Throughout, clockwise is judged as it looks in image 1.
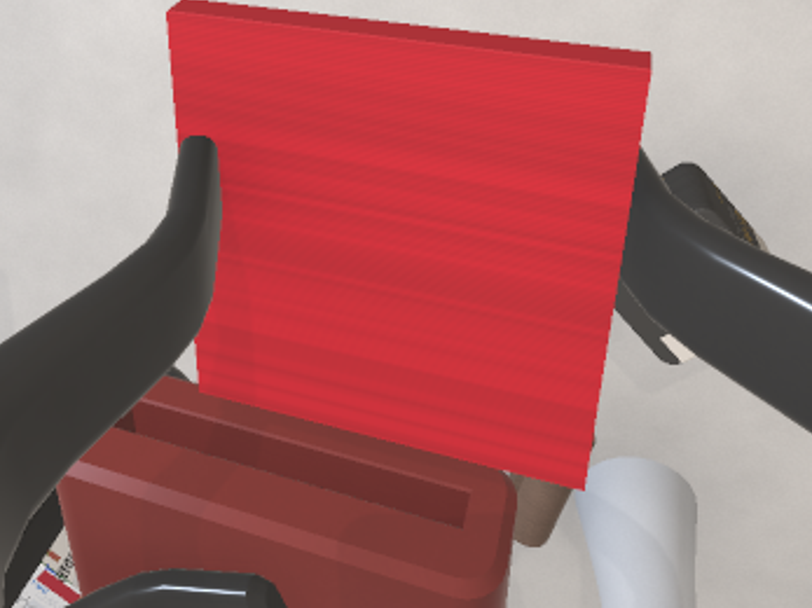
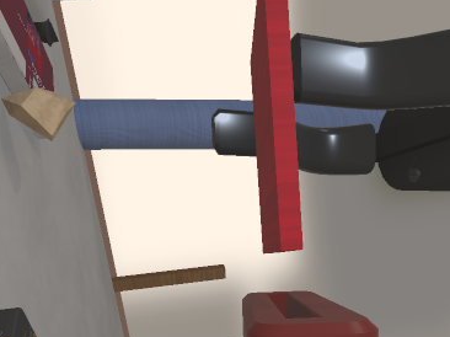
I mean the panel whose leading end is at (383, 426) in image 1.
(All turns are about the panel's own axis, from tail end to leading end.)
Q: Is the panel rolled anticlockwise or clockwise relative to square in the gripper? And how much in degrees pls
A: clockwise, 19.9 deg
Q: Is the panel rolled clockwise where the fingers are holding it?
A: yes
